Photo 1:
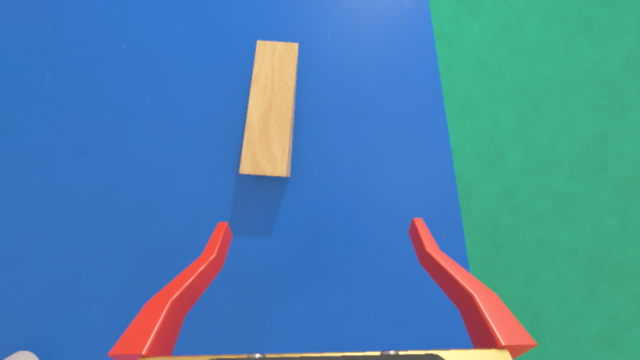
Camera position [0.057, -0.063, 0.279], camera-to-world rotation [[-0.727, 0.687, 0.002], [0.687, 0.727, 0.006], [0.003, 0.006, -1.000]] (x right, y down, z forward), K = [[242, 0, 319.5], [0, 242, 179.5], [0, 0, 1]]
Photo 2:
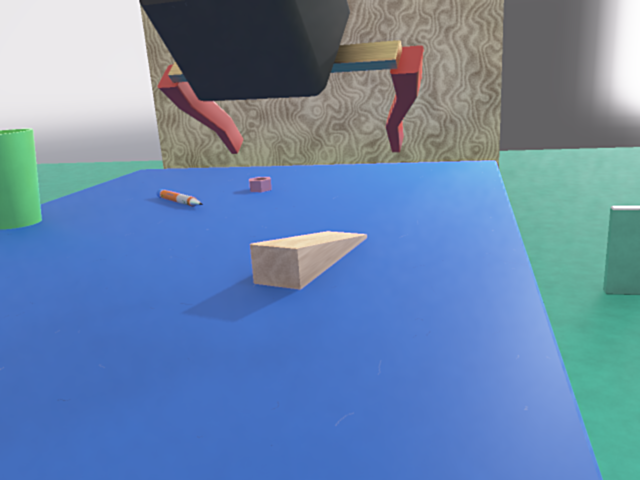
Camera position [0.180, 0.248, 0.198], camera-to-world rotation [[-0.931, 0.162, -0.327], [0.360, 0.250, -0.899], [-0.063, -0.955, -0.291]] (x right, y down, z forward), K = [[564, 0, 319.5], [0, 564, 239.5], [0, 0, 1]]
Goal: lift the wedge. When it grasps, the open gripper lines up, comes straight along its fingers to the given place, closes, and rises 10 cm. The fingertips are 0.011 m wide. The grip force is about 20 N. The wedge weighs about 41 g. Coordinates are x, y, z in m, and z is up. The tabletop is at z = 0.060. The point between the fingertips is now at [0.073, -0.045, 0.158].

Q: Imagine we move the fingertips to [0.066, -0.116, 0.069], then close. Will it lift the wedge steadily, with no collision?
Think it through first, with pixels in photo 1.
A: Open fingertips: [218, 141] and [322, 139]
Their height above the table: 0.009 m
Way in: clear.
The fingers overlap it by 0.028 m from their tips.
Width at the pads: 0.037 m
Once gripped, the pads press on it about 5° from head-on.
Weight: about 41 g
Center of mass: [270, 125]
The pads can hold that.
Answer: Yes
